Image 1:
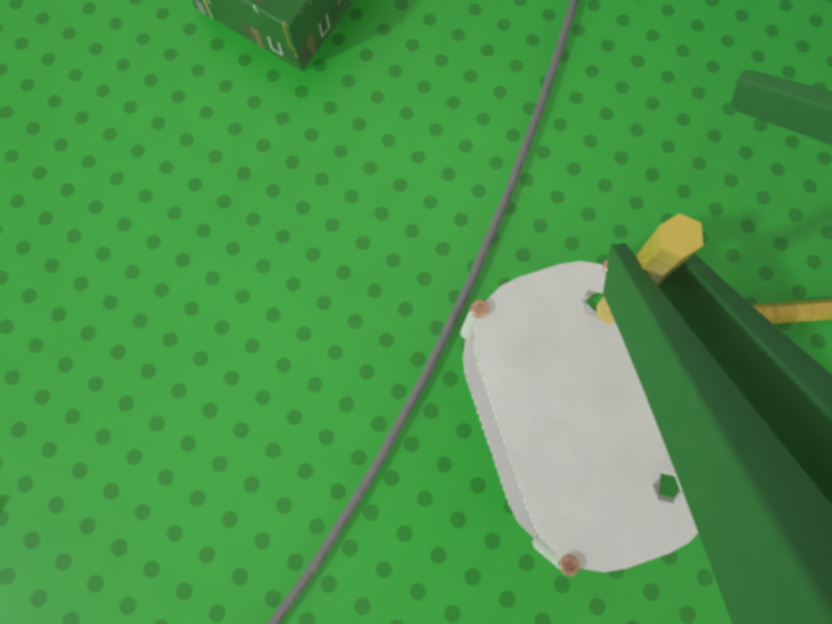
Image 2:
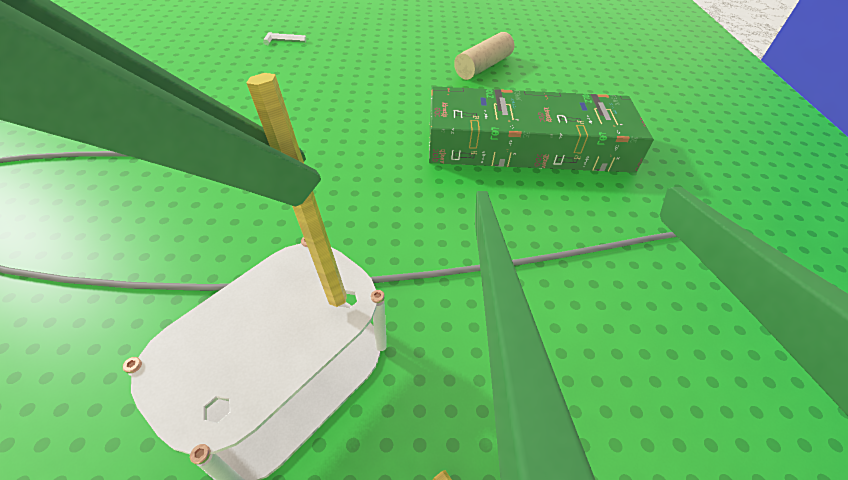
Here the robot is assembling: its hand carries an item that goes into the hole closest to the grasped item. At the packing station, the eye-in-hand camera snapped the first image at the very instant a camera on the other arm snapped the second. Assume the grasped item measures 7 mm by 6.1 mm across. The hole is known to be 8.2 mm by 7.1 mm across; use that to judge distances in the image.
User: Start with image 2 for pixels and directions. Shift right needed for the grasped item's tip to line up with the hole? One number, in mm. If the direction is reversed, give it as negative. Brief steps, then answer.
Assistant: Tip at (337, 299), hole at (346, 299)
Gap along the axis ≈ 4.9 mm
Pushed straight in, it lands at (339, 306)
Its miss has a component of 8.9 px left
Scale that way ≈ 2.74 px/mm
Offset = 8.9 / 2.74 = 3.2 mm
Answer: 3.2

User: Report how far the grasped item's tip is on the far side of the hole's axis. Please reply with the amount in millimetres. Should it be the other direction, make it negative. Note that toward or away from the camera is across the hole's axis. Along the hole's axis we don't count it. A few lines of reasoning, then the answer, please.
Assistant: Image 2: tip at (337, 299), hole at (346, 299)
Image 1: tip at (608, 311), hole at (596, 302)
Let g be the gap along the axis, d the offset away from image 2's camera, and s the offset to the right in image 2
s ≈ -3.2 mm
In image 2 it looks 0.4 mm out along the axis: 0.56 g + 0.83 d + 0.01 s = 0.4
In image 1 it looks 0.8 mm out along the axis: 0.34 g - 0.56 d + 0.75 s = 0.8
Solving: g = 4.9 mm, d = -2.8 mm
Answer: -2.8

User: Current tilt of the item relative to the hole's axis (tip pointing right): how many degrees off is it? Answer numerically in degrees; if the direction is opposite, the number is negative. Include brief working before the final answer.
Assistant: Tip at (337, 299)
50 mm back along its center line: (298, 187)
If it were straight, that would be at (318, 199)
The difference has a component of 17.7 px left
At about 3.69 px/mm, that's 17.7 / 3.69 = 4.8 mm
Its back end leans asin(4.8 / 50) = 6° that way, so its tip points right
Answer: 6

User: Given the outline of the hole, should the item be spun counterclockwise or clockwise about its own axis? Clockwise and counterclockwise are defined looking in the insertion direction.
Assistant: Counterclockwise

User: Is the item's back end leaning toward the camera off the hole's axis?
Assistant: No
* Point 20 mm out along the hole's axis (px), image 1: (617, 285)
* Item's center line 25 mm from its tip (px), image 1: (622, 296)
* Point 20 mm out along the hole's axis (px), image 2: (341, 266)
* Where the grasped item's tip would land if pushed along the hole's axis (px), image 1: (603, 315)
